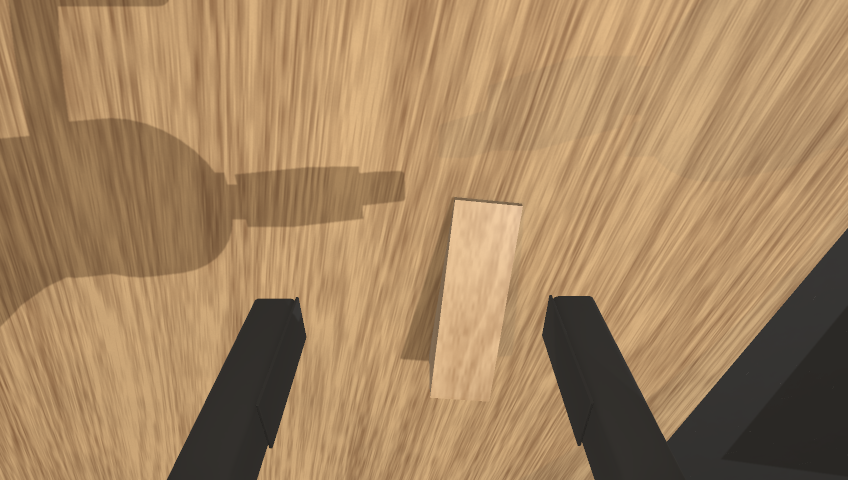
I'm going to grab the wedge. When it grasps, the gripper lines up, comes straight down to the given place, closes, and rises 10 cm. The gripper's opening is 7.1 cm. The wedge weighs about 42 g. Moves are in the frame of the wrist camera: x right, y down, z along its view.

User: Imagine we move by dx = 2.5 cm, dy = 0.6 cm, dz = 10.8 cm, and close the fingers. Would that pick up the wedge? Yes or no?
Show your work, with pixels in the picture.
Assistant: Open fingertips: [403, 293] and [535, 292]
Their height above the table: 1.4 cm
Way in: clear.
The fingers overlap it by 0.5 cm from their tips.
Width at the pads: 3.5 cm
Once gripped, the pads press on it about 10° from head-on.
Weight: about 42 g
Center of mass: [467, 321], 2.3 cm horizontally from the middle of where it's gripped
The pads can hold that.
Answer: Yes

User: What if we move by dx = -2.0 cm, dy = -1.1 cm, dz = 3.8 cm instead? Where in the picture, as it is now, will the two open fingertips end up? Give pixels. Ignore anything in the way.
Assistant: [278, 270] and [465, 269]

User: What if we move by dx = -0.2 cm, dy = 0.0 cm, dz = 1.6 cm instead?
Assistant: [310, 309] and [526, 307]

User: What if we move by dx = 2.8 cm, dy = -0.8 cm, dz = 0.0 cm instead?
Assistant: [399, 291] and [641, 289]

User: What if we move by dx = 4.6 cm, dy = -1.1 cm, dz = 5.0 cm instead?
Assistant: [450, 267] and [625, 266]

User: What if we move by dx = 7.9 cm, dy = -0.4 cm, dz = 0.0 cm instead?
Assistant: [572, 303] and [814, 301]

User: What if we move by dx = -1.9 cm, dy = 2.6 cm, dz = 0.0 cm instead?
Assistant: [239, 406] and [481, 404]

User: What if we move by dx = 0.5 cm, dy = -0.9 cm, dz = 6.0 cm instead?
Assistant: [352, 272] and [518, 270]
